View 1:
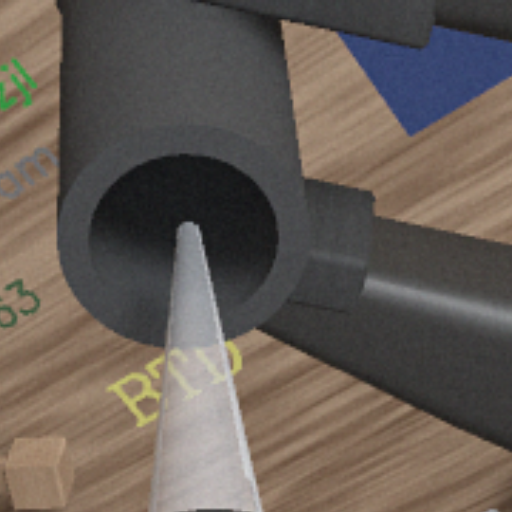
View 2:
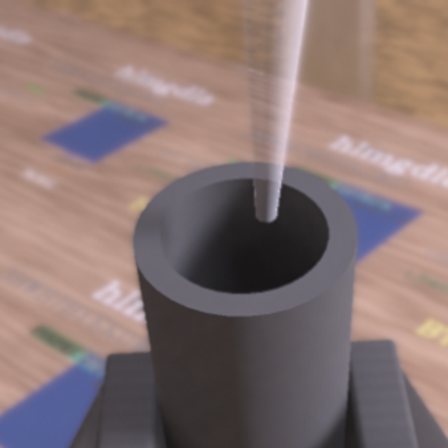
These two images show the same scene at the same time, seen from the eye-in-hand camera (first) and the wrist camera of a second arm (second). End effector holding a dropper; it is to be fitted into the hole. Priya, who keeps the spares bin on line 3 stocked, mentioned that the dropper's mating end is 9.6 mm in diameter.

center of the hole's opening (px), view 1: (183, 241)
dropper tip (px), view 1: (188, 232)
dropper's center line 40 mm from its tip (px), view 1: (203, 497)
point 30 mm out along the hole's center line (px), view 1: (195, 446)
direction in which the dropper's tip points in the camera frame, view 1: [-0.02, -0.66, 0.75]
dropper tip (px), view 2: (266, 215)
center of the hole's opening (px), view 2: (244, 233)
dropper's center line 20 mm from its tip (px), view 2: (273, 25)
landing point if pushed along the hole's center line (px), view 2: (266, 231)
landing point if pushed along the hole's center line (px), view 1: (187, 219)

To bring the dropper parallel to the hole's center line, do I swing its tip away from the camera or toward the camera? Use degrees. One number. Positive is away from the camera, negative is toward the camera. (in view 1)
-3

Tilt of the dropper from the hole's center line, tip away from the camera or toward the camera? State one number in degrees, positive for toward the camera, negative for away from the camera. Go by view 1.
-3

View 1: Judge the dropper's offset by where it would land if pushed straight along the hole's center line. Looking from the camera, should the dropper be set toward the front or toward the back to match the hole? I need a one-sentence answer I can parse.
It should be set toward the back.

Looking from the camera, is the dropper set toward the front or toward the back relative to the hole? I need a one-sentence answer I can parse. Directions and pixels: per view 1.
It is set toward the front.
